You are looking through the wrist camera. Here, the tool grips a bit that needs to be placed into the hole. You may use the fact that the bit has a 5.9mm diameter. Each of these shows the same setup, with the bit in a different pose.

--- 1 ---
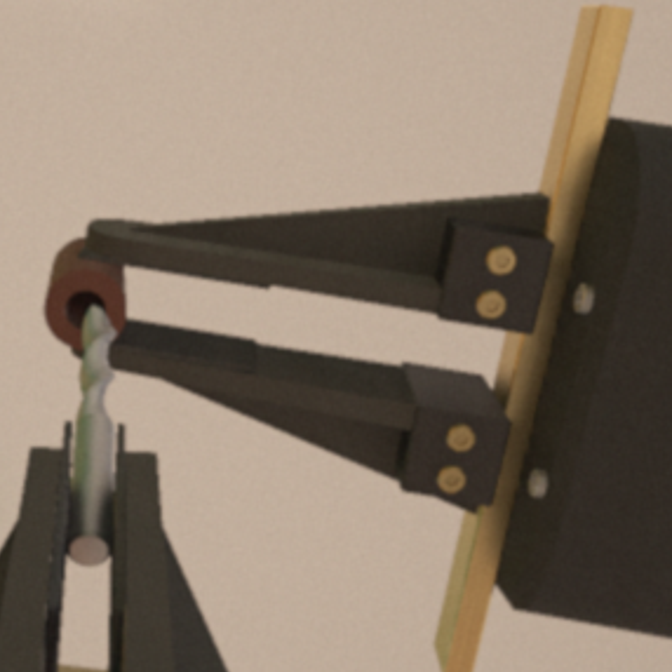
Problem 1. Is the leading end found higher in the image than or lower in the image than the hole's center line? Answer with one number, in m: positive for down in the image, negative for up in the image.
0.0000

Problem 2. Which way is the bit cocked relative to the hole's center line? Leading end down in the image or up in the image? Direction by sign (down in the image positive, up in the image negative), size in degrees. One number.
-12
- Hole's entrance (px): [85, 310]
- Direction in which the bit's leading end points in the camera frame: [0.00, -0.43, 0.90]

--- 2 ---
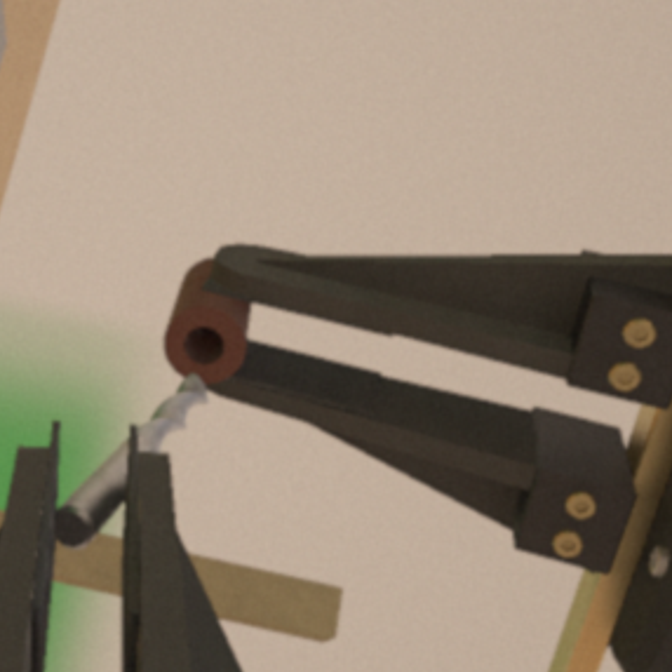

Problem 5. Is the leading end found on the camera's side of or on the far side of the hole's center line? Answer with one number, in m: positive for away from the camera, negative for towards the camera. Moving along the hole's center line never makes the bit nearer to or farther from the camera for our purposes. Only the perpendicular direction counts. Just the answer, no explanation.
0.0043

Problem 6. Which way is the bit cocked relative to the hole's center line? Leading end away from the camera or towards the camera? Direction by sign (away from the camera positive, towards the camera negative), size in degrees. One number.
5
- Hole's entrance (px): [204, 345]
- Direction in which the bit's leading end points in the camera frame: [0.31, -0.19, 0.93]

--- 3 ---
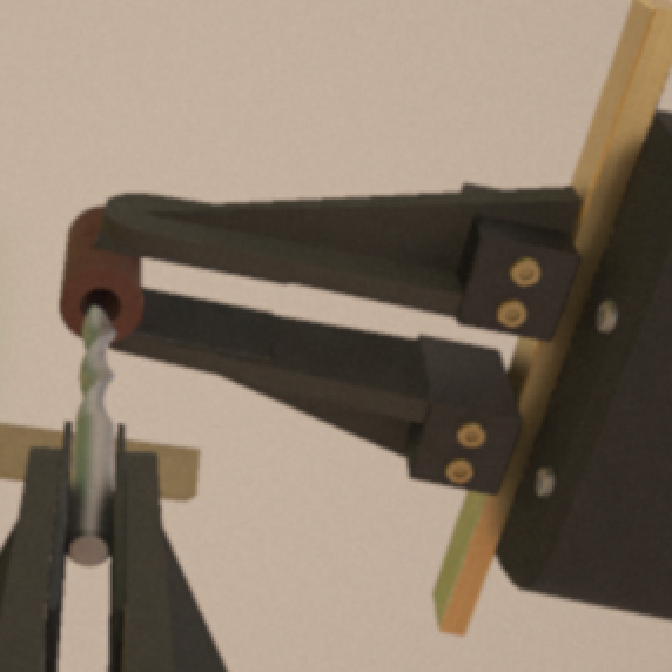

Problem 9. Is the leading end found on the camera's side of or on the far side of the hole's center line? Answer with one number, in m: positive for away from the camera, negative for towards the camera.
0.0000

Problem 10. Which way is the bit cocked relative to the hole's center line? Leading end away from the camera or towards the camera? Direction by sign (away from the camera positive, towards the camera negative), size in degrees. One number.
0
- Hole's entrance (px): [100, 306]
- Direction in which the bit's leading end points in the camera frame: [0.00, -0.43, 0.90]

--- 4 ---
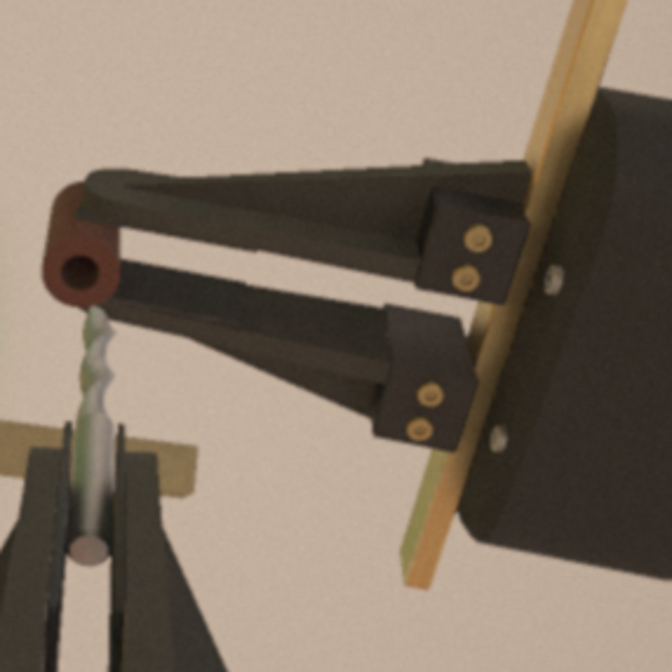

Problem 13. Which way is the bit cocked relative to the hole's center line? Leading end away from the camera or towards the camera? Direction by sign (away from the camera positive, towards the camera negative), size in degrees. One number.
0
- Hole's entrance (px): [80, 272]
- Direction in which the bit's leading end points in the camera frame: [0.00, -0.43, 0.90]

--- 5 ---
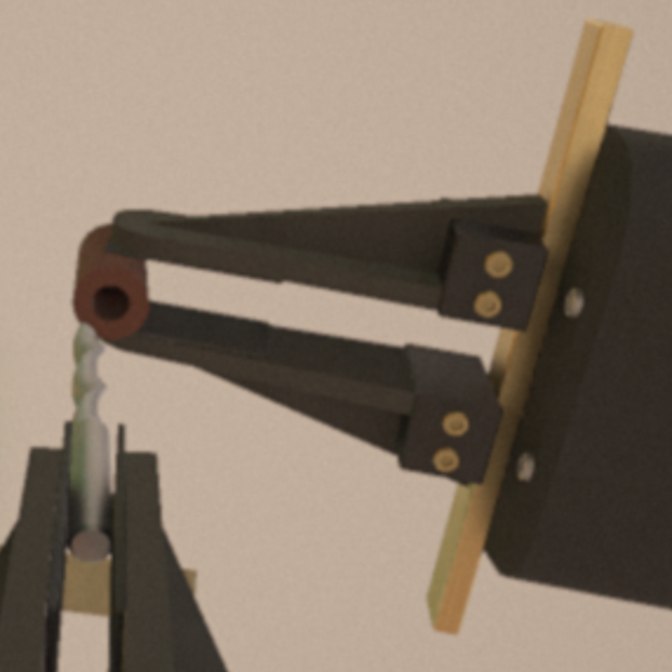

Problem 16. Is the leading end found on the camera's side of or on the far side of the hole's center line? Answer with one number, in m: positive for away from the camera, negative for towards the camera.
-0.0014

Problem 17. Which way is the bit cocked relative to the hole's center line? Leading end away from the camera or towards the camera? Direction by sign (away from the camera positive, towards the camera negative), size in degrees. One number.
-3
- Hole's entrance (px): [110, 303]
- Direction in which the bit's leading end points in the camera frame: [-0.03, -0.37, 0.93]
